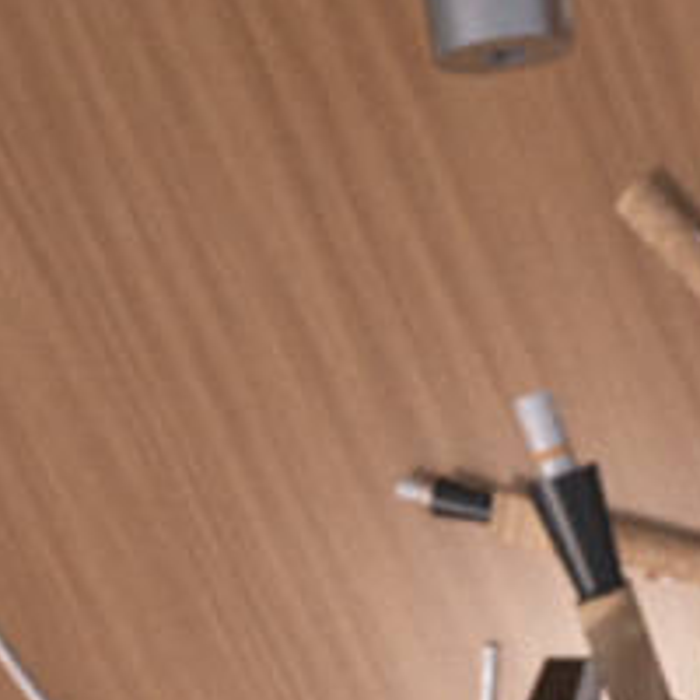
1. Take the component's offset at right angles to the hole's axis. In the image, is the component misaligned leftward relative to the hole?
Yes

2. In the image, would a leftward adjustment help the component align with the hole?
No

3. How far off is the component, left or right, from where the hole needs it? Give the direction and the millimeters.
1.9 mm left

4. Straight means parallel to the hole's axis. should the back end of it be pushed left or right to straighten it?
left

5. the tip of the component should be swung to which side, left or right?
right

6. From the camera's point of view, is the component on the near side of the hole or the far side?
The far side.
